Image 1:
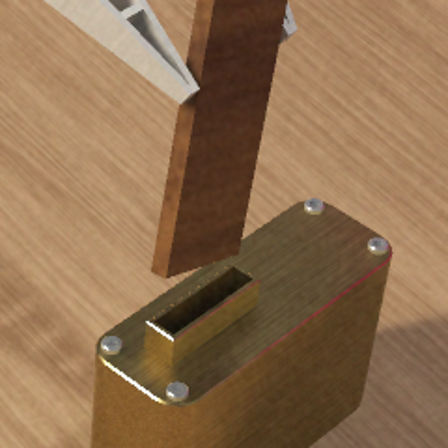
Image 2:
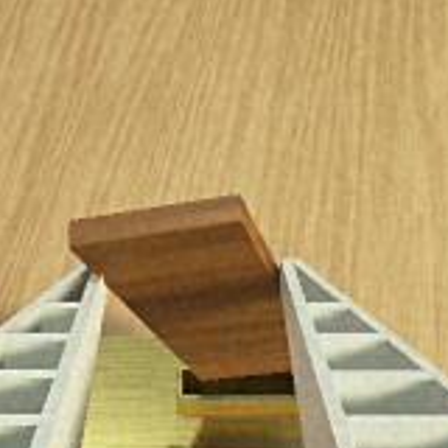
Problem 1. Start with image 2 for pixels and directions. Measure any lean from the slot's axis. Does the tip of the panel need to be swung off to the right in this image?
No.
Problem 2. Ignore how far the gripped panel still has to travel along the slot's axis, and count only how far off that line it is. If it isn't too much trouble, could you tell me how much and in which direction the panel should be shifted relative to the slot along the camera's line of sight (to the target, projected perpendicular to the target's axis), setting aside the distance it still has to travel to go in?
1.3 mm away from the camera
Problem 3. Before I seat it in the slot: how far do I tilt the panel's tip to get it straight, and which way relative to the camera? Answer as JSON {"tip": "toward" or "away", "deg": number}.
{"tip": "toward", "deg": 10.9}
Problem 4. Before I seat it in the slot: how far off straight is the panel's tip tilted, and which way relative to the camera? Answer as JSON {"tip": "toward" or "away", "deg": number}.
{"tip": "away", "deg": 10.9}
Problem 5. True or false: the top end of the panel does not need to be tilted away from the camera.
False
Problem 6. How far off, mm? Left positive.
-3.3 mm
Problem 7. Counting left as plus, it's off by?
-3.3 mm
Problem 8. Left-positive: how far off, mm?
-3.3 mm
